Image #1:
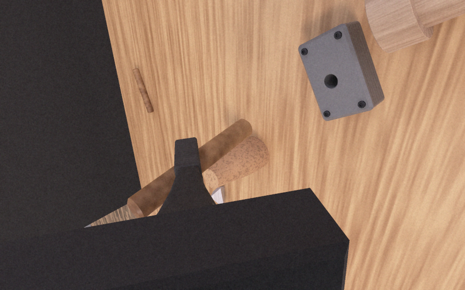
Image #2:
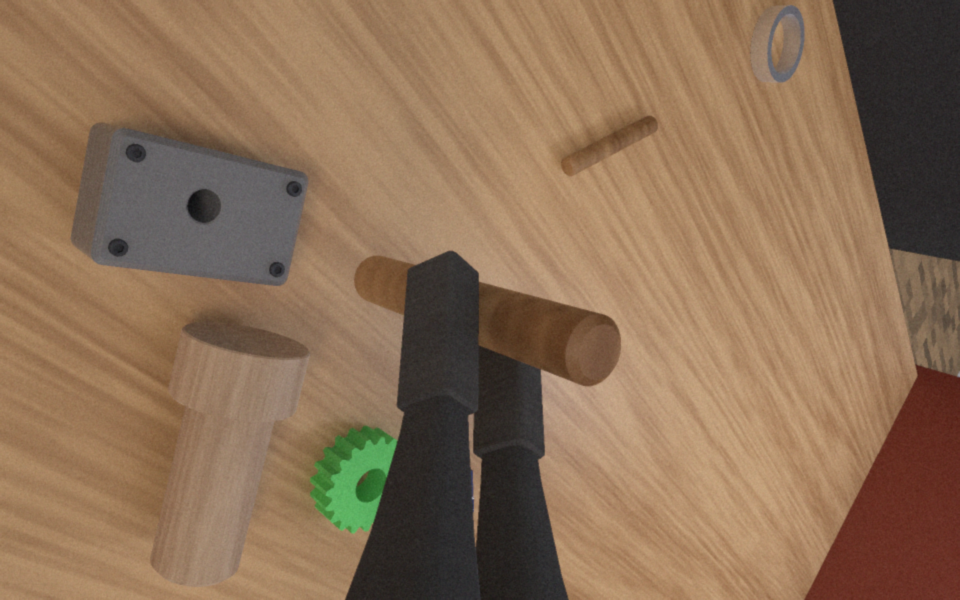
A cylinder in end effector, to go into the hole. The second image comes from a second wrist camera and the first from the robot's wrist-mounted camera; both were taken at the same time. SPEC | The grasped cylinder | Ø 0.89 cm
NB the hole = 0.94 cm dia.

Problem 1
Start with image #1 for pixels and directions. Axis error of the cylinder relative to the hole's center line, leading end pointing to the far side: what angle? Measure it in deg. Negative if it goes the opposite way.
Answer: -5
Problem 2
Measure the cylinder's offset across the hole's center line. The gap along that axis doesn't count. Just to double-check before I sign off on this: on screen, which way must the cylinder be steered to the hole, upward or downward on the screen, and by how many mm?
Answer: Upward, 2 mm
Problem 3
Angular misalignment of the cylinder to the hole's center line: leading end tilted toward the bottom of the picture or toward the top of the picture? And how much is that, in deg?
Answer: 8° up
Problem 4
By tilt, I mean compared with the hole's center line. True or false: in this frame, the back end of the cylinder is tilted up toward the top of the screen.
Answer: False
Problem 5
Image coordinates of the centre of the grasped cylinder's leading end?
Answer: [246, 126]
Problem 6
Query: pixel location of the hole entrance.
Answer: [330, 81]
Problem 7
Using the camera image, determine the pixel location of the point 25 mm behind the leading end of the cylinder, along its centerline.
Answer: [208, 154]
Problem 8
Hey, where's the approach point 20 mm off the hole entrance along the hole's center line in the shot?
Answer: [315, 88]
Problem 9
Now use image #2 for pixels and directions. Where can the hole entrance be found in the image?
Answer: [205, 206]
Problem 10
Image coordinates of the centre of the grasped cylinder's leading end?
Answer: [373, 278]
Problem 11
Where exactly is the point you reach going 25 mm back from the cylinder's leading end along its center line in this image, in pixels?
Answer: [442, 300]
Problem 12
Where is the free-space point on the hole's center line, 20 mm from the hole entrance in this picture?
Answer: [234, 218]
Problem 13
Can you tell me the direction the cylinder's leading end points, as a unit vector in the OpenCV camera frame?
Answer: [-0.55, -0.17, 0.82]
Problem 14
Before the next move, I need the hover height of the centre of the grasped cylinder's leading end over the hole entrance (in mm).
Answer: 87
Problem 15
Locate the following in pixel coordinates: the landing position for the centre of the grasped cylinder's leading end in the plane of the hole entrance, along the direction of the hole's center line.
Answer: [198, 206]
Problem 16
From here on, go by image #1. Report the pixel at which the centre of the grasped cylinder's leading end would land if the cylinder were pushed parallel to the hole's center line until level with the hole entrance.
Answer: [331, 83]
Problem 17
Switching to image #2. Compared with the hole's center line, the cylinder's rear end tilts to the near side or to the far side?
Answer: Near side
